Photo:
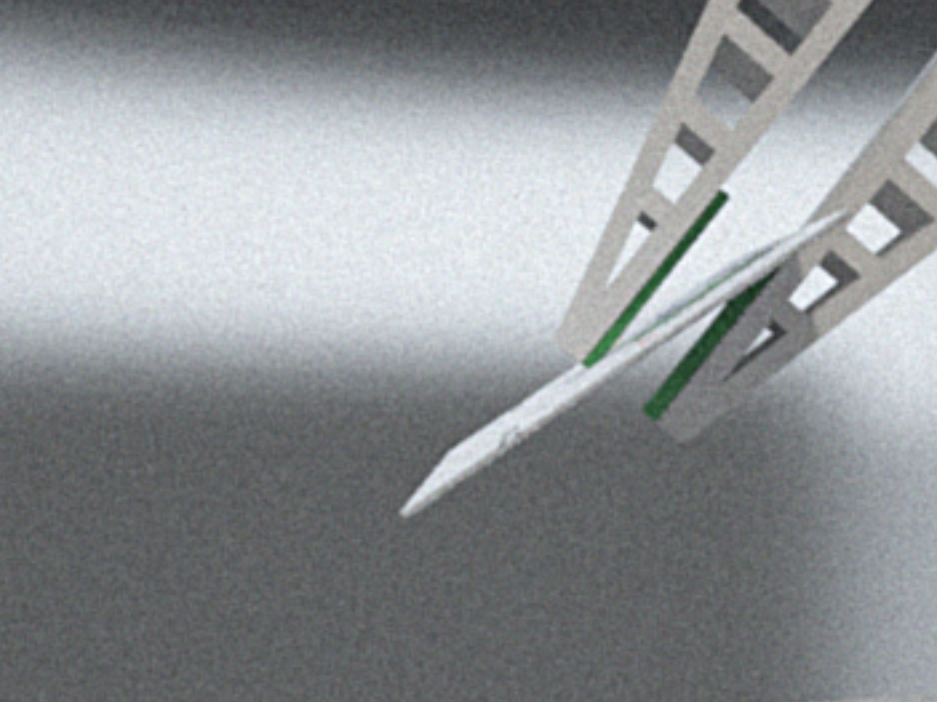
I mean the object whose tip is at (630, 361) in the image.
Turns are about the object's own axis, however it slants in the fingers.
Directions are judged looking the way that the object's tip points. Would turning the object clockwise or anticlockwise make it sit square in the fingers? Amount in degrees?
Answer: 17° clockwise
